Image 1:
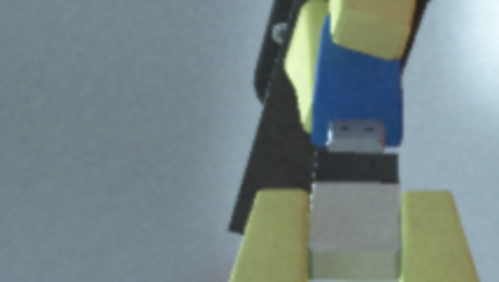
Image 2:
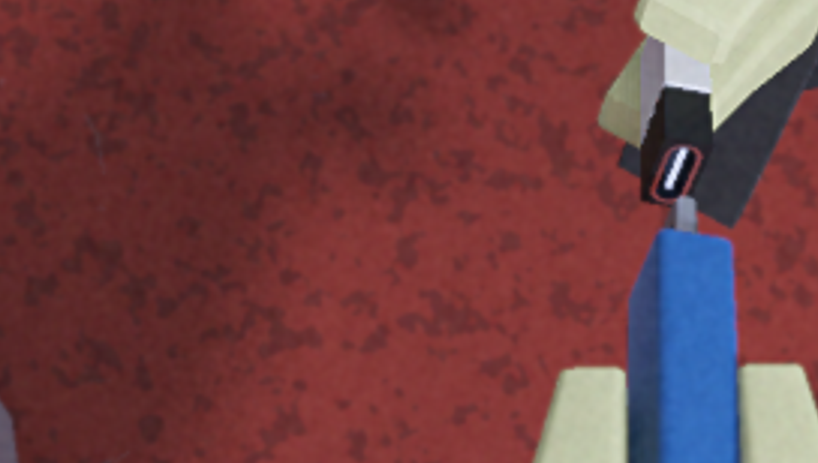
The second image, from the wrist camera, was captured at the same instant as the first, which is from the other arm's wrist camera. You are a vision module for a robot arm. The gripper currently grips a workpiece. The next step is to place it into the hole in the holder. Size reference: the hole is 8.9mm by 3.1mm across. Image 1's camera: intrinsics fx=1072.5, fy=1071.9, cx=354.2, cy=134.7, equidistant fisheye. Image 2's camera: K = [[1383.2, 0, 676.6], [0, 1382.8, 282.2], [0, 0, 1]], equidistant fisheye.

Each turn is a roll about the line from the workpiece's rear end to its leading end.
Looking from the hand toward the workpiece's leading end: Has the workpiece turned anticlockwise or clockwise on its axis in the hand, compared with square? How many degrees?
Clockwise, 16 degrees
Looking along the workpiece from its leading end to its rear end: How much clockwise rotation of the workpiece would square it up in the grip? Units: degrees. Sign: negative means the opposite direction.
16
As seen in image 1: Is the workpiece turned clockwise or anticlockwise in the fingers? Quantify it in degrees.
Anticlockwise, 16 degrees
